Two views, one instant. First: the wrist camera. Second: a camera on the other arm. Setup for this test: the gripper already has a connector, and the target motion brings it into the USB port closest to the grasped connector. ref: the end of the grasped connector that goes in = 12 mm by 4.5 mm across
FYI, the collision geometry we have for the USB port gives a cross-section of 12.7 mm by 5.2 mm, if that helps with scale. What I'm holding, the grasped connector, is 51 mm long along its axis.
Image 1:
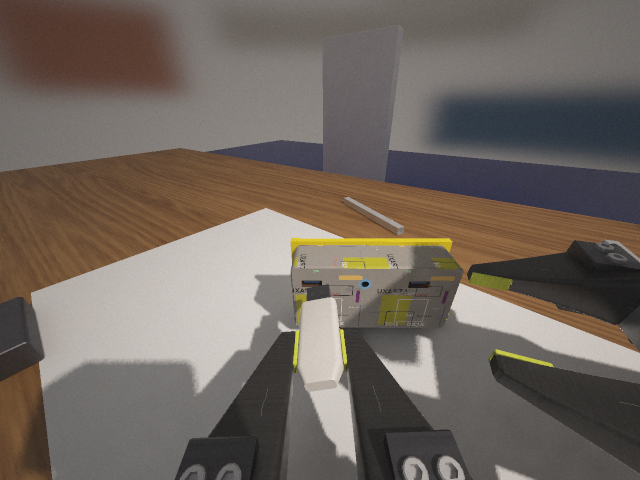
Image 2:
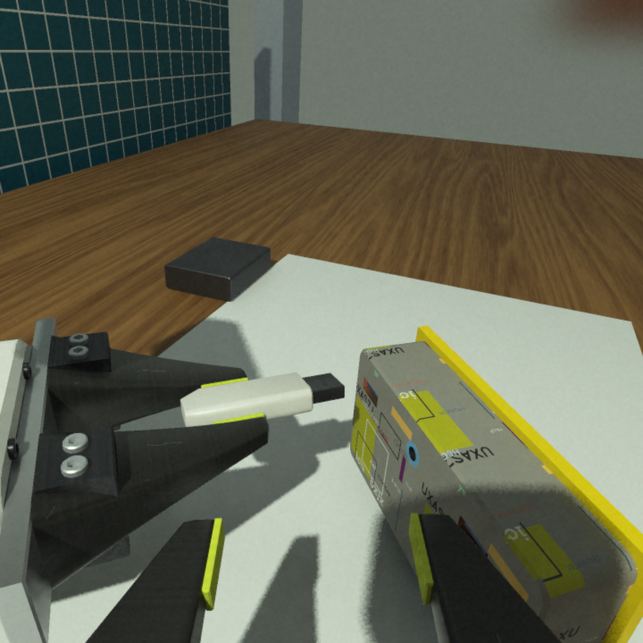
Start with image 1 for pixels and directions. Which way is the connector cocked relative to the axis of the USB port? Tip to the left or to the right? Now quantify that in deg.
Left, 3°

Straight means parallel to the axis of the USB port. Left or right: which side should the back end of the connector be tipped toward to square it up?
Left

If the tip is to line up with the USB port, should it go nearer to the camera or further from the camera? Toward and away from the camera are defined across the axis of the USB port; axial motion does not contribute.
Further

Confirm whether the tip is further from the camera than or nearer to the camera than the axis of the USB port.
Nearer

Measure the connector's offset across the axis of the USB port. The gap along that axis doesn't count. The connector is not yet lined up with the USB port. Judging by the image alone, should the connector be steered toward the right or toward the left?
Toward the left

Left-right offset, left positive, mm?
-4.2 mm

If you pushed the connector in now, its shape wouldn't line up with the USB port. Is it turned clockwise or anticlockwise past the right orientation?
It's turned anticlockwise past it.

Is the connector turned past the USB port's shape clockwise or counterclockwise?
counterclockwise

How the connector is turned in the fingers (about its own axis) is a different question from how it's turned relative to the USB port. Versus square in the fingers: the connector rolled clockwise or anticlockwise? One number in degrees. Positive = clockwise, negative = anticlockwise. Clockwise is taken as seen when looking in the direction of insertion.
-12

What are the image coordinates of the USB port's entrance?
[311, 283]

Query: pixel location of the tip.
[318, 288]

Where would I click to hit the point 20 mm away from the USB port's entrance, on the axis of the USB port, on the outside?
[309, 307]

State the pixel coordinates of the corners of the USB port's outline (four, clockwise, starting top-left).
[301, 280], [322, 280], [322, 287], [301, 286]

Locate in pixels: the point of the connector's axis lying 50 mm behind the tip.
[320, 383]

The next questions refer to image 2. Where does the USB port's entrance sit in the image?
[370, 392]

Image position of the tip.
[337, 384]

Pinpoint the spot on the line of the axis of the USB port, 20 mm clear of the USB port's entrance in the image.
[318, 400]

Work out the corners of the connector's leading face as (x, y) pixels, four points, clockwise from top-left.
[330, 372], [345, 385], [345, 398], [330, 384]

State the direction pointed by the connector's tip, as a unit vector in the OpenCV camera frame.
[0.93, -0.13, 0.35]

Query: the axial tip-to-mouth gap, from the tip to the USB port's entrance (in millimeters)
15.2 mm

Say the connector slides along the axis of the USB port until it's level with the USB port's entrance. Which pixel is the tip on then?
[378, 378]

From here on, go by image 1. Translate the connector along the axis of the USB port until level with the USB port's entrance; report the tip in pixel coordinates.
[319, 271]

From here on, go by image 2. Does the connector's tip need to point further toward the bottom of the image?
Yes

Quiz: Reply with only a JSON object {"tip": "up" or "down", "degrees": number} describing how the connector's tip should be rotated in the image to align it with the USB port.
{"tip": "down", "degrees": 2}
